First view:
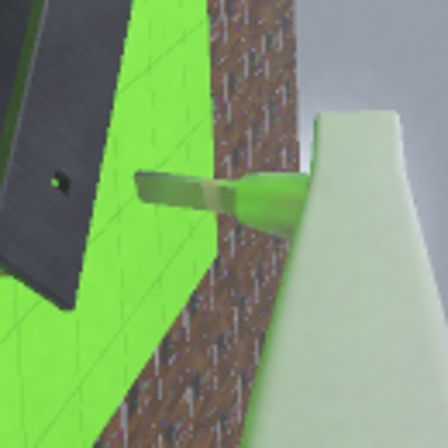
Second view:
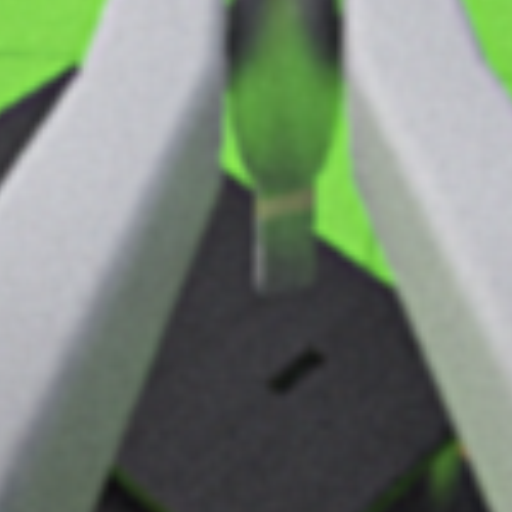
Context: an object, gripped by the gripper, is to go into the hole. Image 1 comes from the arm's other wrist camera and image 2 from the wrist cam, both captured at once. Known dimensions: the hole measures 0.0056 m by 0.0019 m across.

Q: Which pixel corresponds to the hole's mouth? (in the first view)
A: (62, 183)
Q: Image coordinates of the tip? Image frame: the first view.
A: (137, 185)
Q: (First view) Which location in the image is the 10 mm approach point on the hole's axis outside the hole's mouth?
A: (133, 185)
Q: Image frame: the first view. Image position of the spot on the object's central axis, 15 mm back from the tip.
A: (242, 199)
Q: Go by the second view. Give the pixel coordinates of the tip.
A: (286, 285)
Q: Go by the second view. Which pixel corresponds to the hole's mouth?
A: (296, 370)
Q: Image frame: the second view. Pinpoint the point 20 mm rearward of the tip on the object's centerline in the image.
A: (285, 122)
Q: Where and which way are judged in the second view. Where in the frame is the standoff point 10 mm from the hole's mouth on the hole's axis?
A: (293, 284)
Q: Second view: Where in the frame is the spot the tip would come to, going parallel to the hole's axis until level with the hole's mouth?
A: (290, 381)
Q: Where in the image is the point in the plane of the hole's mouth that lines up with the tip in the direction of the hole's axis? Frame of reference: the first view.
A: (59, 182)
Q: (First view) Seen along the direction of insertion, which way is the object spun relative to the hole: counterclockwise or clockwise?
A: It's spun clockwise.
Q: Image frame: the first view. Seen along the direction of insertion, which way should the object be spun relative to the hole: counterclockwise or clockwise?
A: It should be spun counterclockwise.
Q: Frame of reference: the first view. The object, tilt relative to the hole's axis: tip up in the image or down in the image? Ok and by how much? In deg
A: 5° up
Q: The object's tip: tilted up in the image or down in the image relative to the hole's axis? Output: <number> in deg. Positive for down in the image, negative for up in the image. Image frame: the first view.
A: -5
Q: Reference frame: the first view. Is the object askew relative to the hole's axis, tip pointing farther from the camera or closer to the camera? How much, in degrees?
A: 6° farther
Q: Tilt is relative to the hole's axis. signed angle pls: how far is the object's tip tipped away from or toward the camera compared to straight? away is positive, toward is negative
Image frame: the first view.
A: +6°
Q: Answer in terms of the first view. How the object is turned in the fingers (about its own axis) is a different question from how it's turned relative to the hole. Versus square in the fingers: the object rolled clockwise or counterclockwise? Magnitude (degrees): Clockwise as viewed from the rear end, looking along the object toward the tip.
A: 16° counterclockwise
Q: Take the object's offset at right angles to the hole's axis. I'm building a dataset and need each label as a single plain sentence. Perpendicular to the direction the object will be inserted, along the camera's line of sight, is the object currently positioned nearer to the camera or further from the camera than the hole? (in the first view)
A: It is positioned nearer to the camera.
